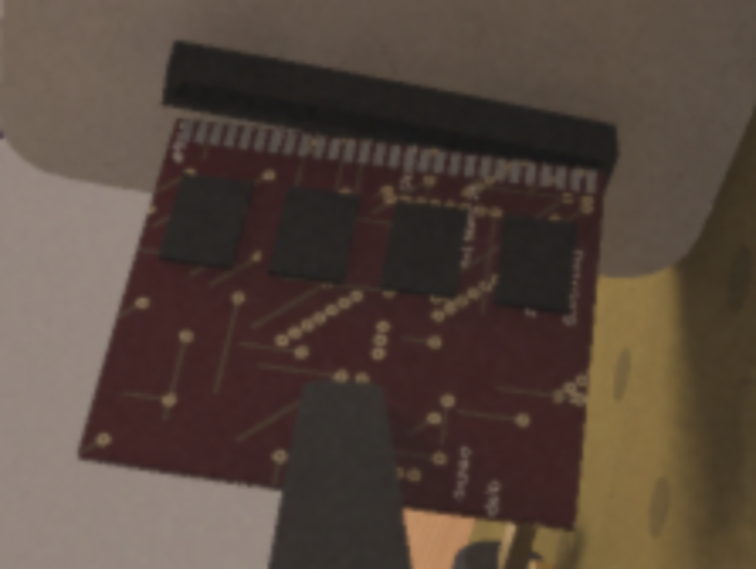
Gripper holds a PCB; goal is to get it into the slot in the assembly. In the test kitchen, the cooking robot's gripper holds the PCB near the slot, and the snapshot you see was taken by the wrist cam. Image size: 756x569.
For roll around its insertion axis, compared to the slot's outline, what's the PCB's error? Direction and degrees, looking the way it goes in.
Counterclockwise 9°
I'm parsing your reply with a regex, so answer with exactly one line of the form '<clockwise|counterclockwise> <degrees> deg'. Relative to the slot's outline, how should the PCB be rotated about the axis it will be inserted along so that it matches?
clockwise 9 deg
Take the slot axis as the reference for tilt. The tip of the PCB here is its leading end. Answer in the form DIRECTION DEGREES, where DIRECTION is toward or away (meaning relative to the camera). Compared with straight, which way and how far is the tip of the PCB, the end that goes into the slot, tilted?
toward 14
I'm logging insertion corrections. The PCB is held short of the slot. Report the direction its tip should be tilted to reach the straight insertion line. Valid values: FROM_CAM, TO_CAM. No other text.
FROM_CAM
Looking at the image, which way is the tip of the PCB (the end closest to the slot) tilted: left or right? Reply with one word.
right
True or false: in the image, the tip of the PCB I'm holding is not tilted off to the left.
True
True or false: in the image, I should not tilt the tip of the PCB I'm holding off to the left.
False
